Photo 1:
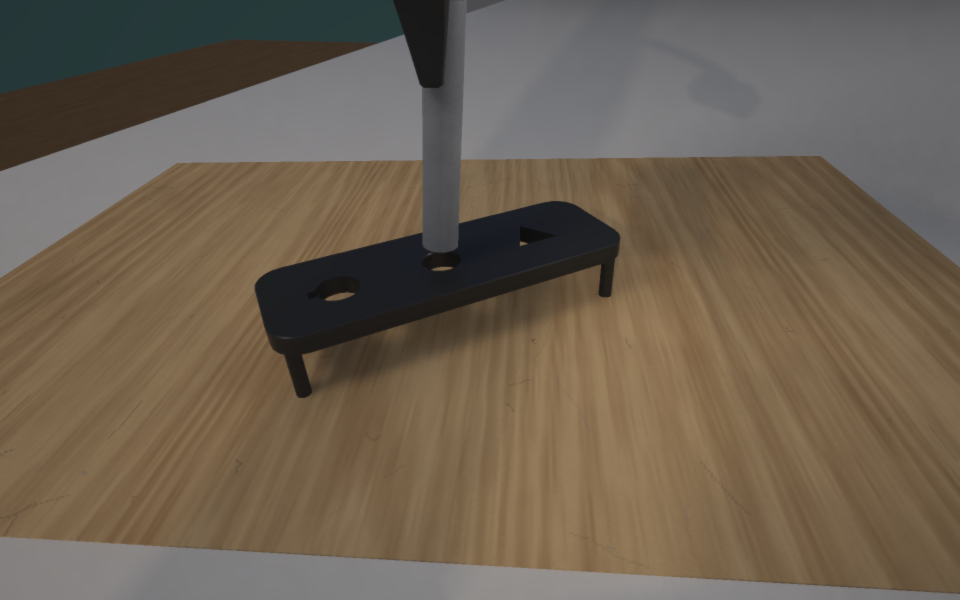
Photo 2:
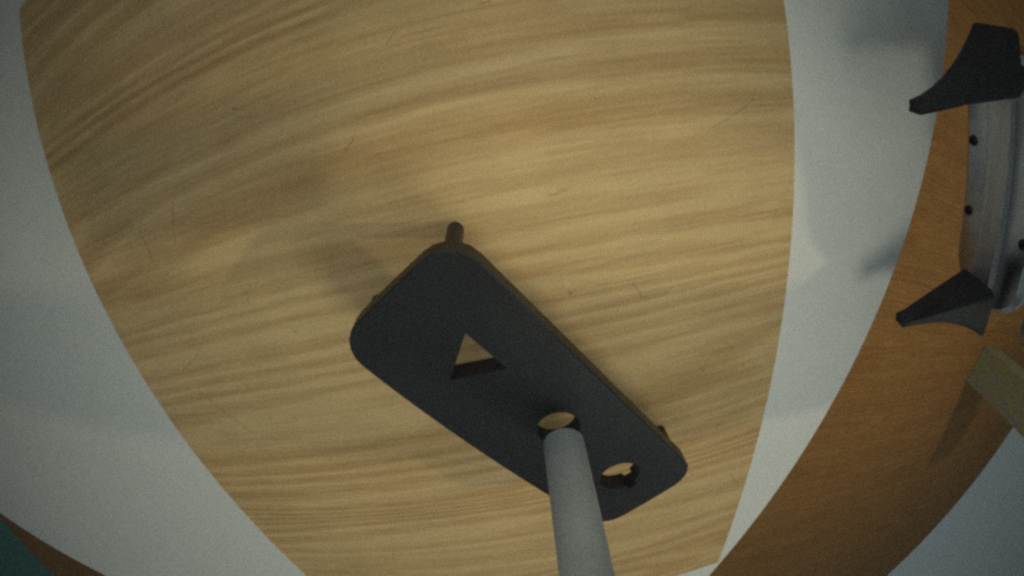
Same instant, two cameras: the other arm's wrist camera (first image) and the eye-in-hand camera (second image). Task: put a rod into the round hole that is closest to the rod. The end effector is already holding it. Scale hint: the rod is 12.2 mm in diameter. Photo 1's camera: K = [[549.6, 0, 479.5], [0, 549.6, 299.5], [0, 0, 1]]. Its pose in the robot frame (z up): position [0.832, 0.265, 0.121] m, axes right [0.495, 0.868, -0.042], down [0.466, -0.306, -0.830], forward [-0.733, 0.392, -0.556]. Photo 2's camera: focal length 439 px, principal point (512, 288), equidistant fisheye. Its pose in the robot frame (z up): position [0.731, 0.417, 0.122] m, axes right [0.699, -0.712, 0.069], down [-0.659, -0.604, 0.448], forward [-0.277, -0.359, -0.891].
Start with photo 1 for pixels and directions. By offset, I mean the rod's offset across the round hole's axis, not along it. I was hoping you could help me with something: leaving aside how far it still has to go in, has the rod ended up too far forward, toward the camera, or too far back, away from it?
forward
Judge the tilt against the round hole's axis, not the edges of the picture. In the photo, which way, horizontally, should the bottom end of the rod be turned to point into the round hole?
Right
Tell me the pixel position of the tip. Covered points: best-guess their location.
(440, 244)
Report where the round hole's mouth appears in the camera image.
(441, 260)
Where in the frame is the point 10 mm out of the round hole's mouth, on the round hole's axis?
(439, 234)
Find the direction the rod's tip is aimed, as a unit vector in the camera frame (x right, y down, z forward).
[-0.05, 0.84, 0.54]
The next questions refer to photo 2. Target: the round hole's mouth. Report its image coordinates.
(558, 429)
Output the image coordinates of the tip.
(563, 443)
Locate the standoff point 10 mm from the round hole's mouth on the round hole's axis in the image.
(563, 452)
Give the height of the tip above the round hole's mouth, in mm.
6.7 mm
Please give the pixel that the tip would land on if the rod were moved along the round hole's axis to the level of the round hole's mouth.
(560, 427)
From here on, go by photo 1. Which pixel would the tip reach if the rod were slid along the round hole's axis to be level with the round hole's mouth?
(442, 261)
